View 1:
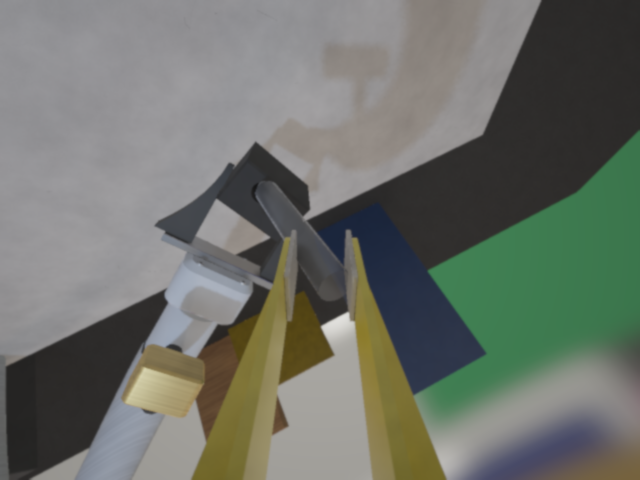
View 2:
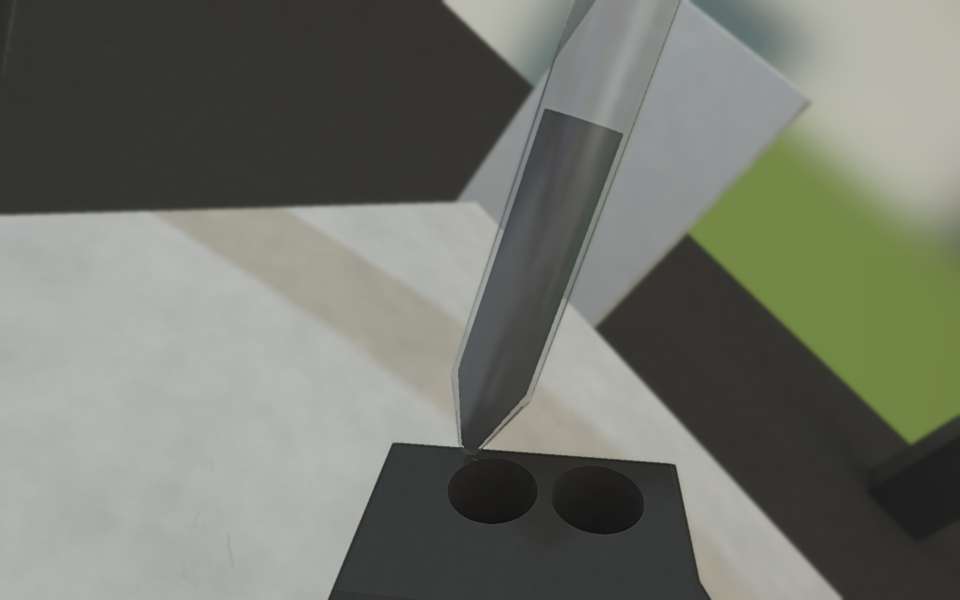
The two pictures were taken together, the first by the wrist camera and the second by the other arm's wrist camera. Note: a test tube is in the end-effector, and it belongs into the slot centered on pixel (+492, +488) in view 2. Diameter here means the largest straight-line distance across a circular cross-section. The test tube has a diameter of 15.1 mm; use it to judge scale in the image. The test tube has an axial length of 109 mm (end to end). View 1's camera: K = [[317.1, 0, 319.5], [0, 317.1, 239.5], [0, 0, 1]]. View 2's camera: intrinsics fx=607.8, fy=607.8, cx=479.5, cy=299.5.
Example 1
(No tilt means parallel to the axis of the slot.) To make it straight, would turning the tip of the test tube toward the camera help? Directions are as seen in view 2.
No

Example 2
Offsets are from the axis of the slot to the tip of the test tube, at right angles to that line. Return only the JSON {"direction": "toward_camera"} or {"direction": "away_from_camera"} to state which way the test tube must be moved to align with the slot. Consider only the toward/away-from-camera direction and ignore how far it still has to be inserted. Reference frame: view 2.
{"direction": "toward_camera"}

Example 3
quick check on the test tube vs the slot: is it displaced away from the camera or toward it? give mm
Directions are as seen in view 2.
away from the camera, 6.5 mm

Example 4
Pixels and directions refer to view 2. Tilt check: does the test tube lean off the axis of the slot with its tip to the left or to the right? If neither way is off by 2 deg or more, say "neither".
left
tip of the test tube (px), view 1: (261, 184)
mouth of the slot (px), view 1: (262, 193)
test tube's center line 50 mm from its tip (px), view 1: (286, 219)
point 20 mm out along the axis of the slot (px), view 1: (259, 205)
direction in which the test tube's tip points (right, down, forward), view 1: [-0.41, -0.51, 0.75]
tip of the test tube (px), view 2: (468, 449)
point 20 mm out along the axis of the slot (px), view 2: (490, 395)
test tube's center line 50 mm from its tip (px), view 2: (561, 186)
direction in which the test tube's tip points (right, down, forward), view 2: [-0.30, 0.91, 0.29]
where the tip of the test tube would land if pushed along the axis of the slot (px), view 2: (469, 464)
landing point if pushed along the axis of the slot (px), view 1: (262, 182)
